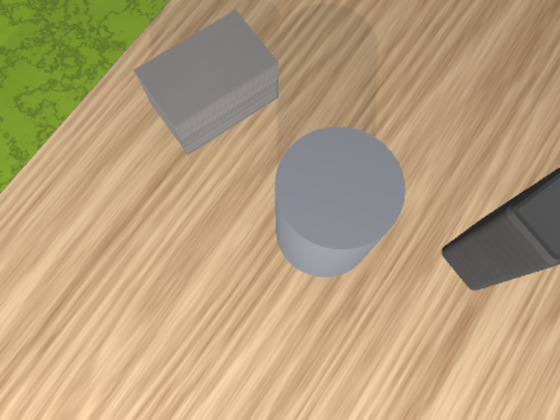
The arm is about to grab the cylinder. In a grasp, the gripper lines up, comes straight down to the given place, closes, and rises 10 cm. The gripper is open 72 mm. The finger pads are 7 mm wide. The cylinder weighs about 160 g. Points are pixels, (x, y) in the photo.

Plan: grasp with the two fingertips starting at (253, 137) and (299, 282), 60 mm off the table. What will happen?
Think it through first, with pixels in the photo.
Way in: clear.
The fingers overlap it by 8 mm from their tips.
They meet a corner or a slope.
That's too steep for friction to hold.
Answer: It slips out as the fingers close.
